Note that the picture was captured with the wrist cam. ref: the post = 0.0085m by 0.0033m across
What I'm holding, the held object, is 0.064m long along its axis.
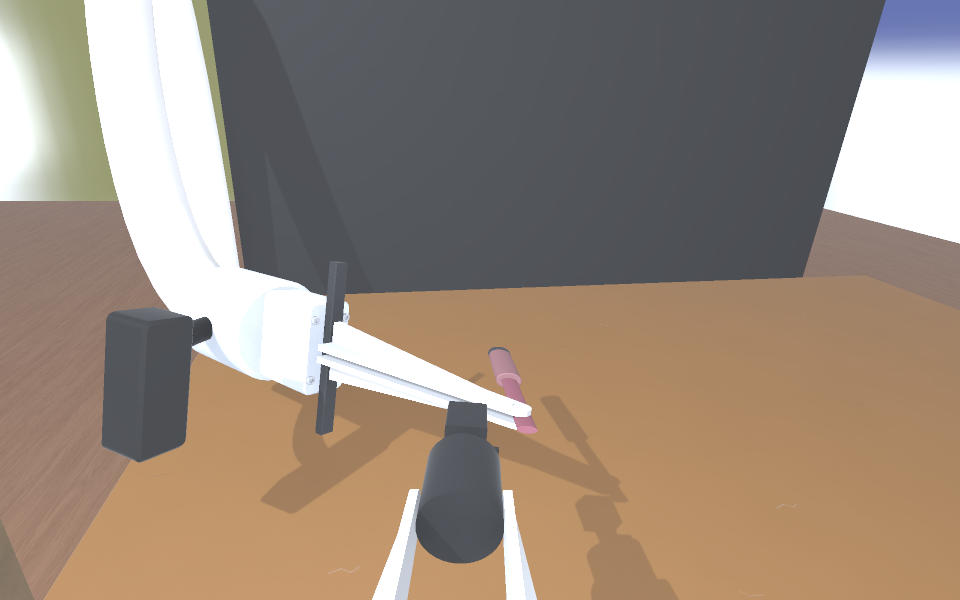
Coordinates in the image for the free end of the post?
(527, 429)

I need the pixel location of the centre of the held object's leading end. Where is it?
(467, 413)

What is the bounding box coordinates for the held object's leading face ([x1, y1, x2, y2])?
[447, 400, 487, 425]

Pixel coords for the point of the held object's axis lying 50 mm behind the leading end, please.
(461, 493)

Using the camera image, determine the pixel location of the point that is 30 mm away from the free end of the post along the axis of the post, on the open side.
(540, 464)

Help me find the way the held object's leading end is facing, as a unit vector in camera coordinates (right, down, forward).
[0.00, -0.24, 0.97]

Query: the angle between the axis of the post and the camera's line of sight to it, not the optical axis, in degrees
25 degrees

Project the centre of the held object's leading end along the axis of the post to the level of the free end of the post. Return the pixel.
(466, 403)

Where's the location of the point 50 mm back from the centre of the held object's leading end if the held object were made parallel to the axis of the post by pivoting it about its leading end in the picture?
(472, 479)

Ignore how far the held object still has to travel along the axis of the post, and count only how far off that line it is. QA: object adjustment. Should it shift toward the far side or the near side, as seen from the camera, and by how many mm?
Far side, 17.2 mm

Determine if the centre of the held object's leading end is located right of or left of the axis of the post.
left

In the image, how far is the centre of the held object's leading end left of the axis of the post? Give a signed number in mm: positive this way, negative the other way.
21.4

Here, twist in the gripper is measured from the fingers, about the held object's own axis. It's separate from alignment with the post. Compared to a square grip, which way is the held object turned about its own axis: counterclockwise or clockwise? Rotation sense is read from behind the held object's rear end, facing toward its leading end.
clockwise

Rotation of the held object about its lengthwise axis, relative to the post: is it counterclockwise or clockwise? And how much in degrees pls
counterclockwise, 3 degrees

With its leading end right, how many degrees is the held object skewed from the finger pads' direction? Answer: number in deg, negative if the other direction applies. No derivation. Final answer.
0

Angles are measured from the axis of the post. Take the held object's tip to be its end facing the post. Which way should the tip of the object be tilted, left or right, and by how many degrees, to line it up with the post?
Left, 5 degrees

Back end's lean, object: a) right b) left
b

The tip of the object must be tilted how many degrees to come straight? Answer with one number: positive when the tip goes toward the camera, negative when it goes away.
-4°

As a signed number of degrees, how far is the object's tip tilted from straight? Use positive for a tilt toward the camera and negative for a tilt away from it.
+4°
